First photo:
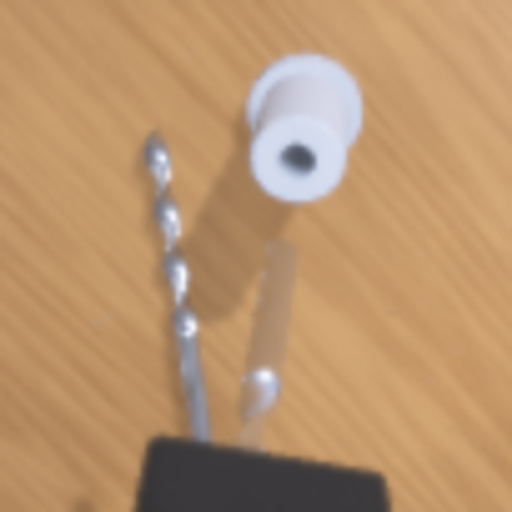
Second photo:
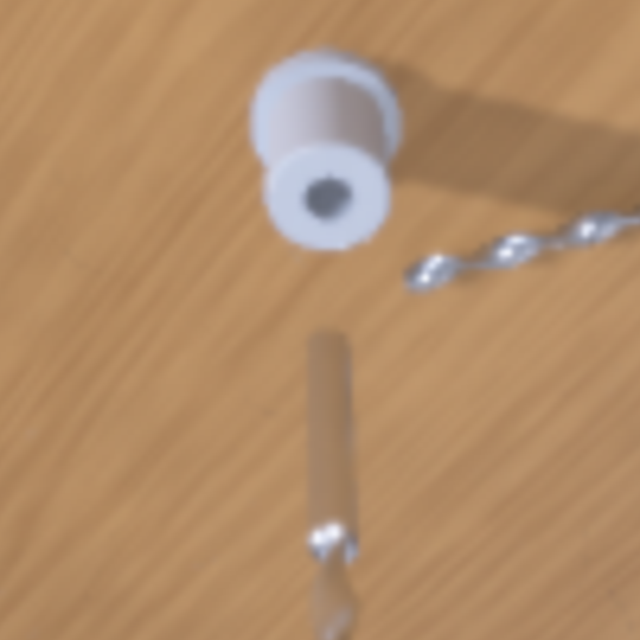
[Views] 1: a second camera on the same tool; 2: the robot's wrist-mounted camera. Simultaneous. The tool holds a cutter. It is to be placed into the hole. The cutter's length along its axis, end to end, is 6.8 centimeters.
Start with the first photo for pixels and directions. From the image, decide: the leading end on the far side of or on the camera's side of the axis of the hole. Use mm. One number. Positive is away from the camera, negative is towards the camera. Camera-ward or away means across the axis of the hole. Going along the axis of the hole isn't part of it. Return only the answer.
-0.6
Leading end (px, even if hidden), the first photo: [282, 252]
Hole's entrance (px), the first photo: [297, 161]
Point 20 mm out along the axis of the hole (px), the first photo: [287, 223]
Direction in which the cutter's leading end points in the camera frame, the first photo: [0.11, -0.66, 0.74]
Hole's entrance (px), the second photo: [329, 199]
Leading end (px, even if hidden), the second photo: [328, 343]
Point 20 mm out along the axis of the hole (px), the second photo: [332, 293]
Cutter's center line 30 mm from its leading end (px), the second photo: [334, 545]
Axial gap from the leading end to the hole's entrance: 29.1 mm
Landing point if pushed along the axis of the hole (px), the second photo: [323, 199]
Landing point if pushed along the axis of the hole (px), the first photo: [298, 157]
